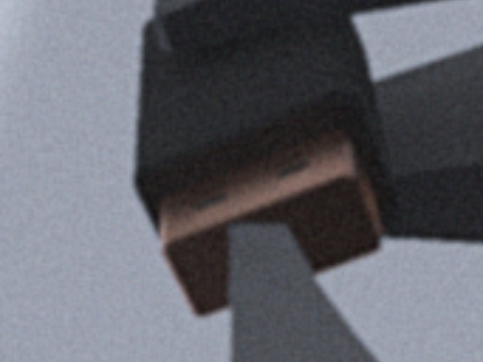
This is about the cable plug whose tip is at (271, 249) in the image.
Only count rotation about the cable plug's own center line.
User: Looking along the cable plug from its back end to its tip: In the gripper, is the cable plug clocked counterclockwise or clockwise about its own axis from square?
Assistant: clockwise
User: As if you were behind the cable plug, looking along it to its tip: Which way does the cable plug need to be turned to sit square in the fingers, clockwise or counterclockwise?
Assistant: counterclockwise
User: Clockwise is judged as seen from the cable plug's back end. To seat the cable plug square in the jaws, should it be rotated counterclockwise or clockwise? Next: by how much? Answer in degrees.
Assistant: 9° counterclockwise
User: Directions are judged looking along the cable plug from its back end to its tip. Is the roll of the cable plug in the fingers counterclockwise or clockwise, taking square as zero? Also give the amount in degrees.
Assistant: 9° clockwise
